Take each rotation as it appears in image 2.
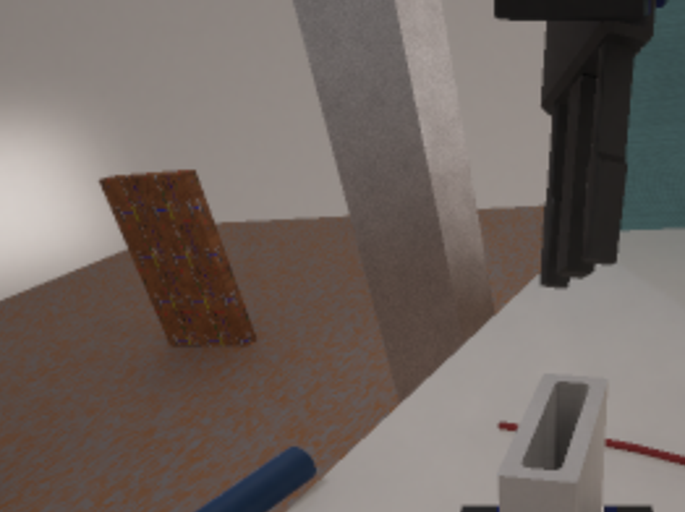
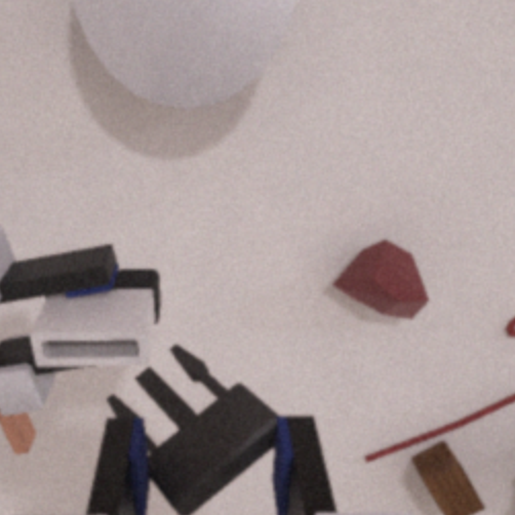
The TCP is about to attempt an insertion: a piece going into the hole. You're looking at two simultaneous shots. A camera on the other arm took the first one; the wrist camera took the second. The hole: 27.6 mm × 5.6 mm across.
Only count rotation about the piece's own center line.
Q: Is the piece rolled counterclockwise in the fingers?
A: yes
